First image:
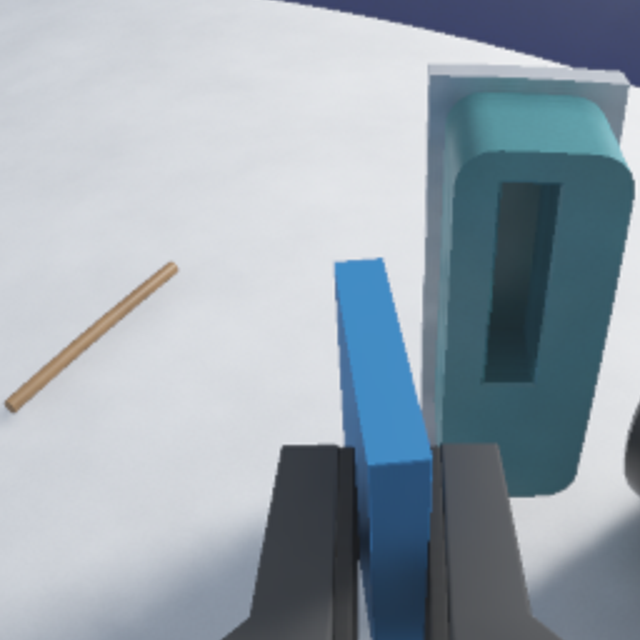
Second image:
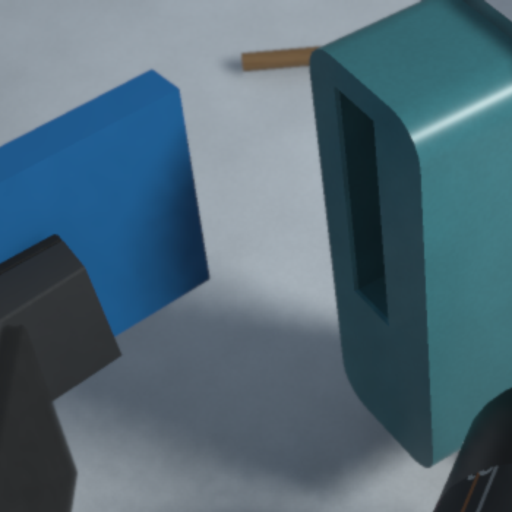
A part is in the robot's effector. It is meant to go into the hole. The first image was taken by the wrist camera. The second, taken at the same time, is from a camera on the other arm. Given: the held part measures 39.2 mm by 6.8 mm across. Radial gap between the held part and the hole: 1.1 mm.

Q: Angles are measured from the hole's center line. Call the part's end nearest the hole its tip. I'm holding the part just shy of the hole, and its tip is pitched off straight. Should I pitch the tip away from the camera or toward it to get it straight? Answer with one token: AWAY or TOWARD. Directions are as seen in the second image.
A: TOWARD
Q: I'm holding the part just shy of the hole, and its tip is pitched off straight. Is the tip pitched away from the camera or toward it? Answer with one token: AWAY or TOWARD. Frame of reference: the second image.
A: AWAY
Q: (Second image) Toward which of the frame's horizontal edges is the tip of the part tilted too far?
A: Toward the top edge
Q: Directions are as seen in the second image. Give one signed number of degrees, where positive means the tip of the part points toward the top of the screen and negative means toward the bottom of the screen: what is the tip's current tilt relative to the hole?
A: 3.6
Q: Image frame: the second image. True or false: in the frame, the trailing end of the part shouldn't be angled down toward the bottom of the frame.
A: True
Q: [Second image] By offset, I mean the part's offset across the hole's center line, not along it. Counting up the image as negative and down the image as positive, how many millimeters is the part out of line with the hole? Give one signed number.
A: -17.0 mm
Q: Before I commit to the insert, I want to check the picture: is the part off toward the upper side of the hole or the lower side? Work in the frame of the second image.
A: It's off toward the upper side in the picture.
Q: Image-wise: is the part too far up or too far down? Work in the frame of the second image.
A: Too far up
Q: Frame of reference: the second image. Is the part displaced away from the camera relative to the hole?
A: Yes
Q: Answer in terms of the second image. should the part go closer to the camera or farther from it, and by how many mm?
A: closer to the camera, 19.6 mm
